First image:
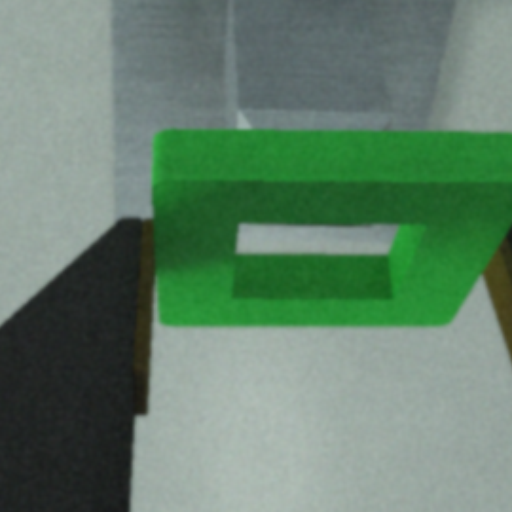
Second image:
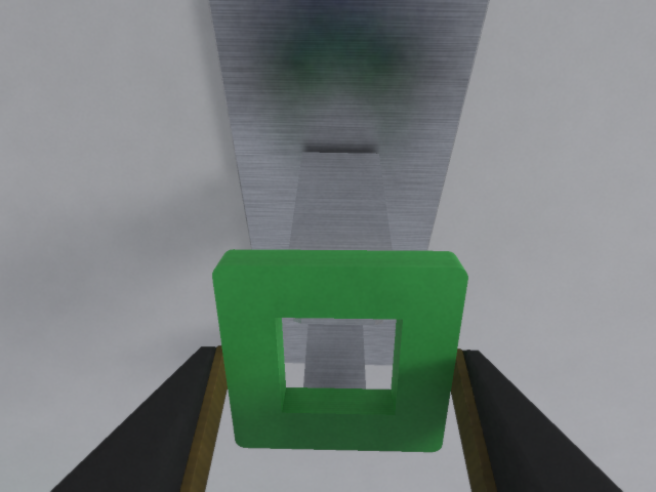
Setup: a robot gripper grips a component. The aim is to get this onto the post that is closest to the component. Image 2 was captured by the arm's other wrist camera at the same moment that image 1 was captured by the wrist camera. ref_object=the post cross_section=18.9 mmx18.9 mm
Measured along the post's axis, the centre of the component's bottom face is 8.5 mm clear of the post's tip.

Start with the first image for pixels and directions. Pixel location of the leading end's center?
(318, 216)

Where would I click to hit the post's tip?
(310, 181)

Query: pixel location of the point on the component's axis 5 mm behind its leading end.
(321, 255)

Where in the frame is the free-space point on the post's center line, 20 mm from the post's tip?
(327, 303)

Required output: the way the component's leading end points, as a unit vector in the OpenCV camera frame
[-0.01, -0.83, 0.56]

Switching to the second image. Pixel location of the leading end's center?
(338, 345)

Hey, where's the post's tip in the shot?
(339, 301)

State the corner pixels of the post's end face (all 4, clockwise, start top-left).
(298, 273), (382, 275), (374, 325), (301, 323)

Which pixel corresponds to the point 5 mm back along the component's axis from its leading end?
(338, 364)

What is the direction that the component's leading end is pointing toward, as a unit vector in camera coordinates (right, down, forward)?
[0.03, -0.40, 0.92]

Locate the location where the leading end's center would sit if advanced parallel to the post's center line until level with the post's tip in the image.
(338, 307)

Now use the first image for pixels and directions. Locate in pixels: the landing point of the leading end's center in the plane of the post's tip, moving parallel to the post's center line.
(311, 169)

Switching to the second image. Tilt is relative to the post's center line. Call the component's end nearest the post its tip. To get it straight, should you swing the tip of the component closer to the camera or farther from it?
closer

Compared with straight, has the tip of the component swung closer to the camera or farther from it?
farther

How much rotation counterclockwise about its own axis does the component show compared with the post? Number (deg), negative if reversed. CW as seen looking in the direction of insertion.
1

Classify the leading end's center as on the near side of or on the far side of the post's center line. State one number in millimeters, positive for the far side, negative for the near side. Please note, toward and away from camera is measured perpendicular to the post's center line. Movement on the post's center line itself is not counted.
2.0

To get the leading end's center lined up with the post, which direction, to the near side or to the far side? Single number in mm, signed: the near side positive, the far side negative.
2.0

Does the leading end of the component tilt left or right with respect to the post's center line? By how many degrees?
0°
